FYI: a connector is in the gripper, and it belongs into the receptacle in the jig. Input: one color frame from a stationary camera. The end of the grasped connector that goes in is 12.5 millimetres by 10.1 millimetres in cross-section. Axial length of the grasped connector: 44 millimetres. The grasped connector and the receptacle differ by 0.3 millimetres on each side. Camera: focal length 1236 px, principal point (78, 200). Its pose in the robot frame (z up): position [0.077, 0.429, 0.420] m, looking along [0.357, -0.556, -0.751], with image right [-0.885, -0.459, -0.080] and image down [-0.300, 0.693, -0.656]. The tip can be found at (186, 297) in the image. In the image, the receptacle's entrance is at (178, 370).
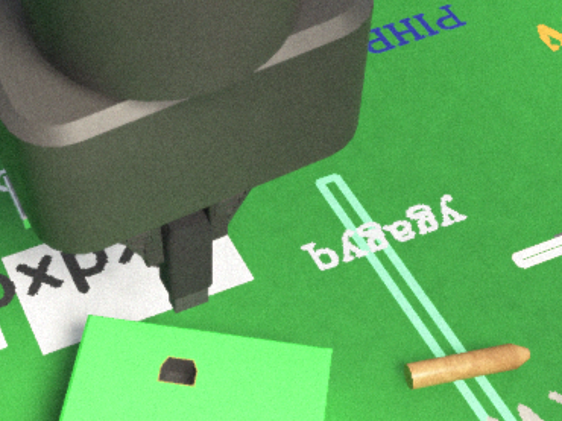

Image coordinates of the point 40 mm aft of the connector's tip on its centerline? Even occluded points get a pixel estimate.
(184, 223)
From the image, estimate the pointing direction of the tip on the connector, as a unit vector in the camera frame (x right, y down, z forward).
[0.08, 0.66, 0.75]
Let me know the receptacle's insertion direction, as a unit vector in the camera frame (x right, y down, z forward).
[0.08, 0.66, 0.75]
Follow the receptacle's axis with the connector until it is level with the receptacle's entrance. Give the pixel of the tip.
(187, 363)
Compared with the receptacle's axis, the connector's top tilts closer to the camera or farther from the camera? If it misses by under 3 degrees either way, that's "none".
none
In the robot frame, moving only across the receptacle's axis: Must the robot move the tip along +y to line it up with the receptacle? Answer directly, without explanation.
yes
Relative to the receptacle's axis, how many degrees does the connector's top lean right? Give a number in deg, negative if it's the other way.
0
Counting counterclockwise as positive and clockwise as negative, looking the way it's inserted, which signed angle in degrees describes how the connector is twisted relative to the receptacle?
34°
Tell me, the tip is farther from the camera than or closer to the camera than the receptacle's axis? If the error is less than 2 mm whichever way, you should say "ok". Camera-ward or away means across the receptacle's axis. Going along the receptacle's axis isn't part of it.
farther
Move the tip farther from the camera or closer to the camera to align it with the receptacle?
closer
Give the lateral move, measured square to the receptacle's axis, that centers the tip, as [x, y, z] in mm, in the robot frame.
[1.9, 4.3, 0.0]
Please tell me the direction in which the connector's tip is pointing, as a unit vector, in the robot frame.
[0.00, 0.00, -1.00]
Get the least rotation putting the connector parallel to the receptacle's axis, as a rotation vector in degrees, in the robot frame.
[0, 0, 0]
